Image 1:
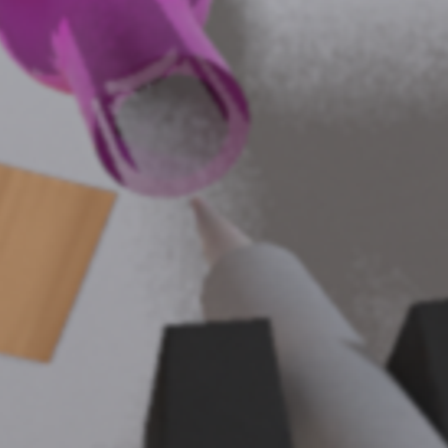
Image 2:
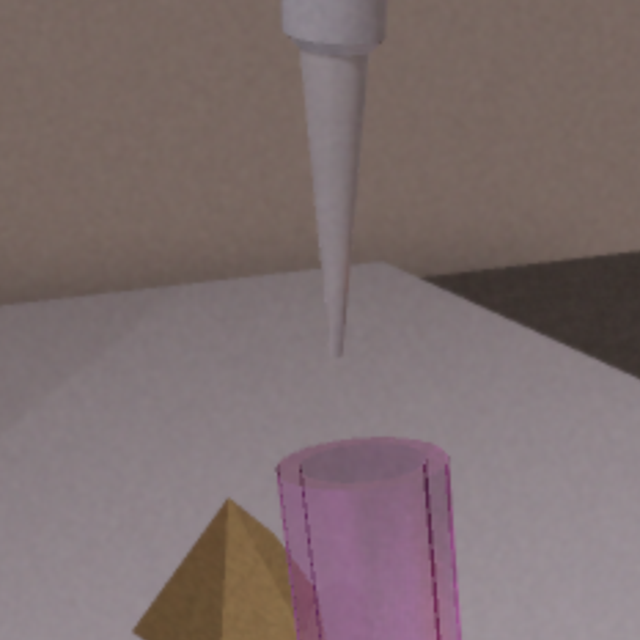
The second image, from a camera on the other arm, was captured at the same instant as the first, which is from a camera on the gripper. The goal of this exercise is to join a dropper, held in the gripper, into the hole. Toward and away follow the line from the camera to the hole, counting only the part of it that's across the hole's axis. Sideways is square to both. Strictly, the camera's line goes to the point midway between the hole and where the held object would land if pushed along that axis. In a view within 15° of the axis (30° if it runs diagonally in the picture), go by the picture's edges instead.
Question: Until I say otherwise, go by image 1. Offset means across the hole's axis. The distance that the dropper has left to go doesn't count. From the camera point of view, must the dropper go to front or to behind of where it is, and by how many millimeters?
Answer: To front, 4 mm

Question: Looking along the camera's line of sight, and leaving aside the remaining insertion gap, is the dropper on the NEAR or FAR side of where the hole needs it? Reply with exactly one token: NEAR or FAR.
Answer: FAR

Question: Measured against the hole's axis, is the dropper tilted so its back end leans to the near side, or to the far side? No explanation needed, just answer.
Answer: Near side

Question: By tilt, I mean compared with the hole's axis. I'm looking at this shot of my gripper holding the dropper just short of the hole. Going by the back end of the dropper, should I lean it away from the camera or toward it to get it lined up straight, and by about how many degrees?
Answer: Away from the camera, 10.5°

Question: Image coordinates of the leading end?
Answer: (196, 202)

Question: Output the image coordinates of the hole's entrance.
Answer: (172, 127)

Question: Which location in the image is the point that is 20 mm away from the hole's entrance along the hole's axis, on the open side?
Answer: (221, 220)

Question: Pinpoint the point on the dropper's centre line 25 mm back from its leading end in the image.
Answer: (252, 290)

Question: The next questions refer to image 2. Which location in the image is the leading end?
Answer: (336, 355)

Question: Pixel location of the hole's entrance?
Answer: (363, 462)

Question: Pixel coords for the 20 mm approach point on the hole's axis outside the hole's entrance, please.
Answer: (339, 221)

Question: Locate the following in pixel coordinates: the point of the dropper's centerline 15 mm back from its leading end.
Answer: (335, 178)

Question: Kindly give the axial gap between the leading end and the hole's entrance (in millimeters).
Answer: 8 mm

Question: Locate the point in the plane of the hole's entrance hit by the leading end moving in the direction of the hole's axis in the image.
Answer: (346, 451)

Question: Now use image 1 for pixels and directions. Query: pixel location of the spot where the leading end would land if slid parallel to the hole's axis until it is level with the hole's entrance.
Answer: (177, 164)
